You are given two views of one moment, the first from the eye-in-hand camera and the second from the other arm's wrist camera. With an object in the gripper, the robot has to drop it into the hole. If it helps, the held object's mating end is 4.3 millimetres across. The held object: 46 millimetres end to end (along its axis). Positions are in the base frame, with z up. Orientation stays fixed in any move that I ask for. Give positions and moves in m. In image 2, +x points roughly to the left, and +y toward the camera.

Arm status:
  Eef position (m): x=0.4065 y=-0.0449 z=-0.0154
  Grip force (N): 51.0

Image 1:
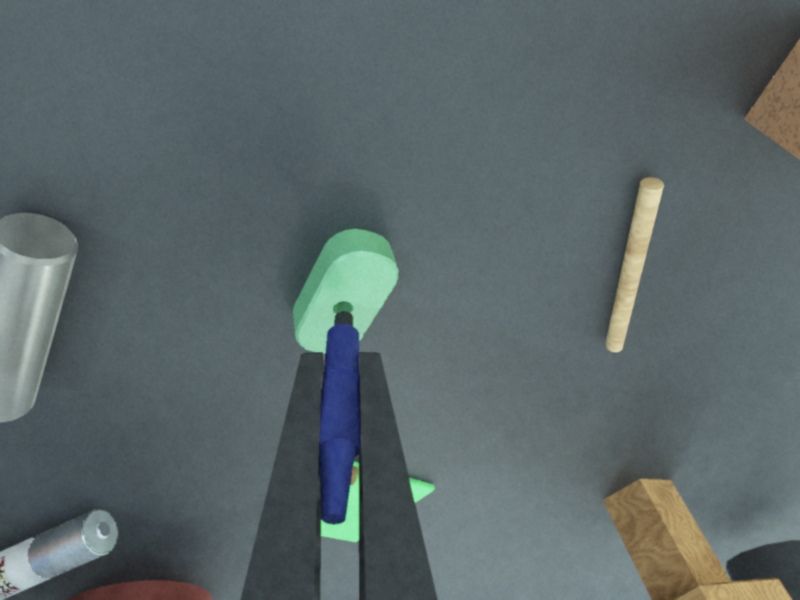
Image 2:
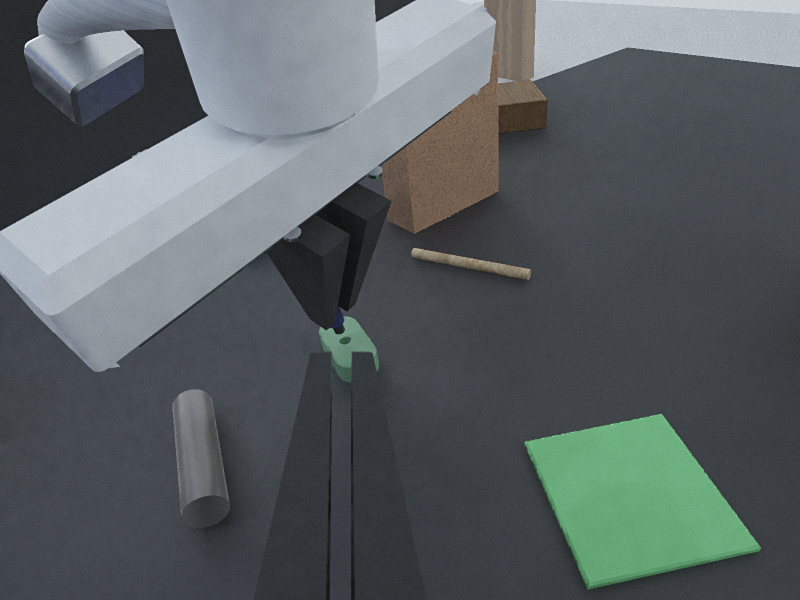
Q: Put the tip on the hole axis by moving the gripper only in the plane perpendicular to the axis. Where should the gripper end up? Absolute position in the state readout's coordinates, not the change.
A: x=0.4051 y=-0.0440 z=-0.0154
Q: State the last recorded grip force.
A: 51.0 N
